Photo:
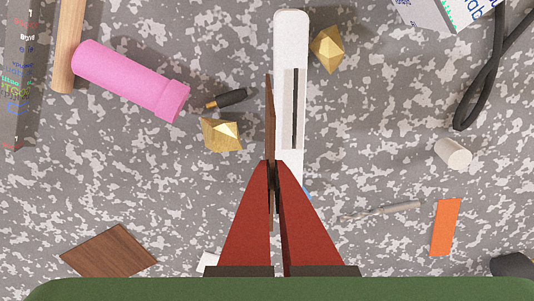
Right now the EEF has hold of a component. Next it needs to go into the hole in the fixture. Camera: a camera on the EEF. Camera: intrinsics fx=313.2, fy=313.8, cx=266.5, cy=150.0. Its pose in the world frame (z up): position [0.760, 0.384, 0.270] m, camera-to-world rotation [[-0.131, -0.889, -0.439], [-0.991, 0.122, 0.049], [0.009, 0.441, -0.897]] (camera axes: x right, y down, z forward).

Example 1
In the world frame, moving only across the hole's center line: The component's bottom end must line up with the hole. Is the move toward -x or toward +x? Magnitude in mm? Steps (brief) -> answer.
Move to the right ≈ 21.8 mm, along [0.03, -1.00, 0.00]
Move away from the viewer ≈ 2.6 mm, along [-1.00, -0.03, 0.00]
x: 21.8 × 0.03 + 2.6 × -1.0 = -1.9 mm
So: -x, 1.9 mm
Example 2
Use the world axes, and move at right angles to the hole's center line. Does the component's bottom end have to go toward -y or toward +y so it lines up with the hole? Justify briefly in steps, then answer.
Move to the right ≈ 21.8 mm, along [0.03, -1.00, 0.00]
Move away from the viewer ≈ 2.6 mm, along [-1.00, -0.03, 0.00]
y: 21.8 × -1.0 + 2.6 × -0.03 = -21.9 mm
So: -y
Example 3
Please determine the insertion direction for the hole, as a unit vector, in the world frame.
[0.00, 0.00, -1.00]
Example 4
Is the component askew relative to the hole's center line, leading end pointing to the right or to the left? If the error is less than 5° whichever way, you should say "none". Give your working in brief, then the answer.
Leading end at (266, 117)
50 mm back along its center line: (269, 145)
If it were straight, that would be at (267, 145)
The difference has a component of 1.4 px to the right
At about 1.65 px/mm, that's 1.4 / 1.65 = 0.8 mm
Its tail end leans asin(0.8 / 50) = 1° that way, so its leading end points to the left
So: none
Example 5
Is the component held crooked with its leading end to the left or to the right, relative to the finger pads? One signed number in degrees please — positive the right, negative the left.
-1
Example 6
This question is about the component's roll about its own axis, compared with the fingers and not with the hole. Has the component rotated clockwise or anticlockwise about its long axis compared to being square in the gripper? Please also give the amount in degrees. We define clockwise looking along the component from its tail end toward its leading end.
0°
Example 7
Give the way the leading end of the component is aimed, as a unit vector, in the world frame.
[0.00, 0.02, -1.00]
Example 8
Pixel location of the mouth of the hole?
(294, 111)
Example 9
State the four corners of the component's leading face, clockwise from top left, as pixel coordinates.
(265, 73), (269, 73), (268, 155), (264, 155)
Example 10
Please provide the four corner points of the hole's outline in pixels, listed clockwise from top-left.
(293, 68), (298, 68), (295, 149), (291, 149)
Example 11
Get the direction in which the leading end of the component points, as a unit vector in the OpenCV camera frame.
[-0.03, -0.44, 0.90]
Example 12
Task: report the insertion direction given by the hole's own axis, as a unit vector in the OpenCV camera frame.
[-0.01, -0.44, 0.90]
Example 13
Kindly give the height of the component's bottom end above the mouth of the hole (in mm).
11.4 mm
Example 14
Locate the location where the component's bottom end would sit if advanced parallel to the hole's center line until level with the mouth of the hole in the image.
(266, 112)
